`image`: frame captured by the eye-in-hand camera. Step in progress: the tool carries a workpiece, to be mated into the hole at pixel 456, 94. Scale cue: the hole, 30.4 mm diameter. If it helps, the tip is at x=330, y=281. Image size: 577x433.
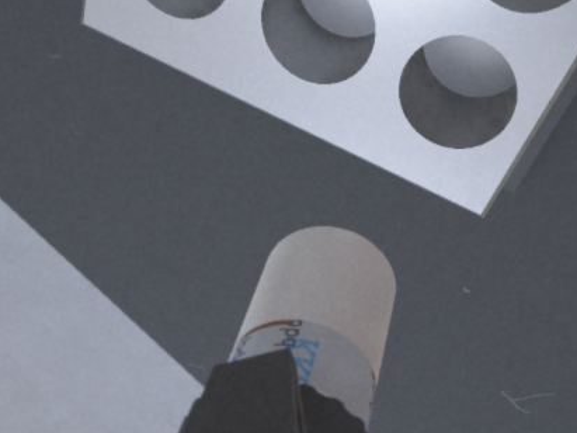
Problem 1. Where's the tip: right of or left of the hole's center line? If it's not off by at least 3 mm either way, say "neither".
left
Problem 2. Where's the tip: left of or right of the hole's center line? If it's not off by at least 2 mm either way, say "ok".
left
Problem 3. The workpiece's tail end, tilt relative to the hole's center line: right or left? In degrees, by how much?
6° right
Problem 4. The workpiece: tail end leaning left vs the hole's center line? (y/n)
no
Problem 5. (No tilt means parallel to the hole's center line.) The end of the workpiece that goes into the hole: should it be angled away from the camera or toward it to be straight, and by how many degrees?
Toward the camera, 5°
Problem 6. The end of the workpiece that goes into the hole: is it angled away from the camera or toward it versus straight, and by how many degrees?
Away from the camera, 5°
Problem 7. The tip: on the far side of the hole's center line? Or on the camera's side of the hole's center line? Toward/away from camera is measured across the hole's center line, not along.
far side
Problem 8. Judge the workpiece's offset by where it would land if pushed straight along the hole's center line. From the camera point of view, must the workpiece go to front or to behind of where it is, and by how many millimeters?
To front, 11.9 mm
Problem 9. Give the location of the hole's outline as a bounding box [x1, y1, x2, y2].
[398, 35, 517, 148]
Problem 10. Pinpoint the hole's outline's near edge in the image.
x=482, y=40
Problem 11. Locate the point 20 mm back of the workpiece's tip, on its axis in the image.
x=313, y=339
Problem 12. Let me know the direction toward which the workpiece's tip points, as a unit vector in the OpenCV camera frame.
[0.20, -0.69, 0.70]
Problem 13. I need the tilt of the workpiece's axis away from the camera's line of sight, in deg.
37
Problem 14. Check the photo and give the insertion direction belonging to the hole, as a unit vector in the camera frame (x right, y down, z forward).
[0.31, -0.70, 0.64]
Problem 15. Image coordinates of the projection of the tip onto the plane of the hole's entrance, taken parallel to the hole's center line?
x=407, y=119
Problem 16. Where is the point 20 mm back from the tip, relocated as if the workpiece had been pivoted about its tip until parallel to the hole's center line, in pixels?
x=302, y=341
